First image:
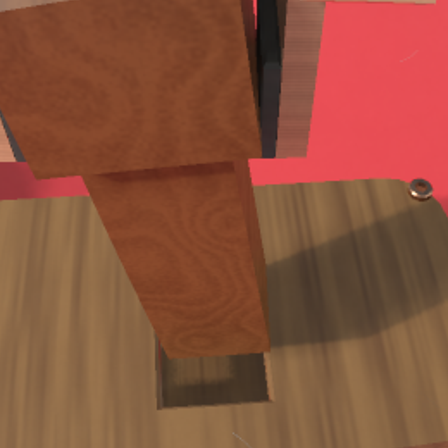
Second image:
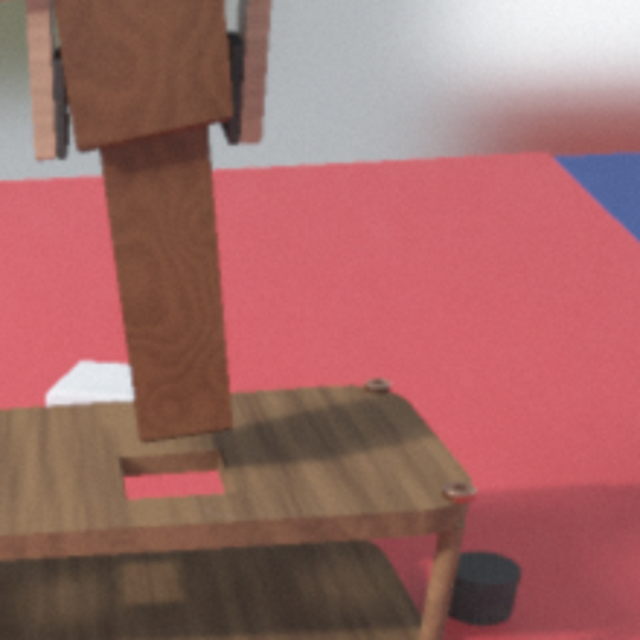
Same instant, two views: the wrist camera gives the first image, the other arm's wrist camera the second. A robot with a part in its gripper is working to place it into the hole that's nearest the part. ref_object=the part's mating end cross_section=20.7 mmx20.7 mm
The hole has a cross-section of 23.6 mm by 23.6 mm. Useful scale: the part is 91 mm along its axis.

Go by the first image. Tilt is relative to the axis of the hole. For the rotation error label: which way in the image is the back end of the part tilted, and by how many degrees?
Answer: Left, 7.1°
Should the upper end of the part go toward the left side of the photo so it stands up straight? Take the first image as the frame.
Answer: No
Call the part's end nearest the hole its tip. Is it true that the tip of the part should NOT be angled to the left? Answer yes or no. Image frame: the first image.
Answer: no
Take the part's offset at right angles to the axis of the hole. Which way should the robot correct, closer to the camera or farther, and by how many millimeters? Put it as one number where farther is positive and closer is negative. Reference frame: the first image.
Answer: -3.8 mm
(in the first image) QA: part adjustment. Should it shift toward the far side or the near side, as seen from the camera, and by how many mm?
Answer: Near side, 3.8 mm
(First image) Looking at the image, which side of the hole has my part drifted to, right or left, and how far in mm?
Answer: Right, 2.2 mm
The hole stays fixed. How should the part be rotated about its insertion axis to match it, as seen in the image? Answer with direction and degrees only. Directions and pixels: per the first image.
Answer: counterclockwise 3.3 degrees
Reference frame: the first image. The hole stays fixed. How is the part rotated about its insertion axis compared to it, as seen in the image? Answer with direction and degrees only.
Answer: clockwise 3.3 degrees
